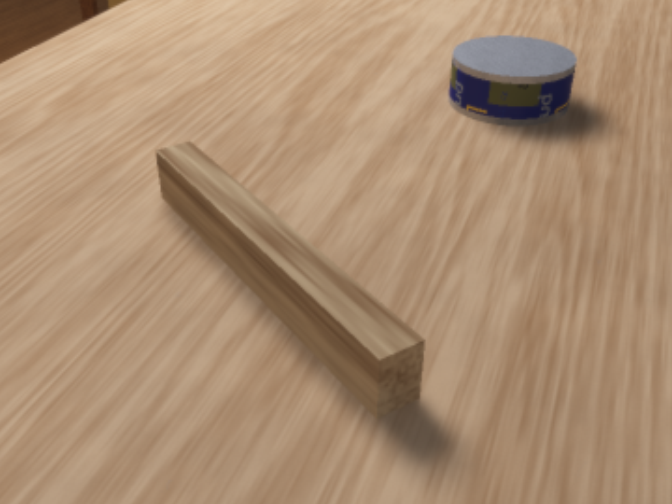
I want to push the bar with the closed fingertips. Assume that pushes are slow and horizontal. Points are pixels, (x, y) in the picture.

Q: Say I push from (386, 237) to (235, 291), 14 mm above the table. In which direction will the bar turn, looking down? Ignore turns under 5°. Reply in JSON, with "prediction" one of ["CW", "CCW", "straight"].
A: {"prediction": "CW"}
